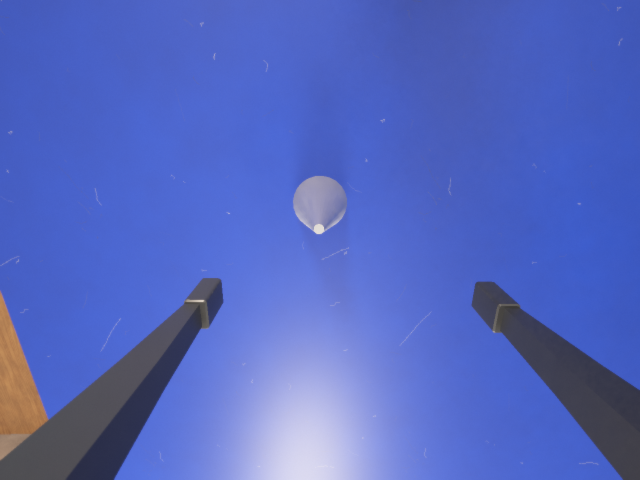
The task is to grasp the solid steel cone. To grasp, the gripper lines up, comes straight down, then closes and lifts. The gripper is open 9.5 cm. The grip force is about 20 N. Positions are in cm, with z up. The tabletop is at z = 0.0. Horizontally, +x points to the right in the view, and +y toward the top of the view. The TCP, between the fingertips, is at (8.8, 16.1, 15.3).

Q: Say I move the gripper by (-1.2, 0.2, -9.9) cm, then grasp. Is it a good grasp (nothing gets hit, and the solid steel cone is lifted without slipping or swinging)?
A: Yes

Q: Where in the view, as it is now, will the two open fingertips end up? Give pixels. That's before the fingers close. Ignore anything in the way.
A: (247, 218) and (391, 220)

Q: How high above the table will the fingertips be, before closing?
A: 5.4 cm

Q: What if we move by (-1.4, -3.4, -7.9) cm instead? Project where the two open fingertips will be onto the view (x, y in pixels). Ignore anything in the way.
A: (240, 280) and (389, 282)

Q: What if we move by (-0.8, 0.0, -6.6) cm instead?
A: (241, 237) and (408, 239)

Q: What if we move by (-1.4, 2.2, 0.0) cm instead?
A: (178, 237) and (442, 240)

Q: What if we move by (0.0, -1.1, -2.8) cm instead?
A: (241, 285) and (444, 288)
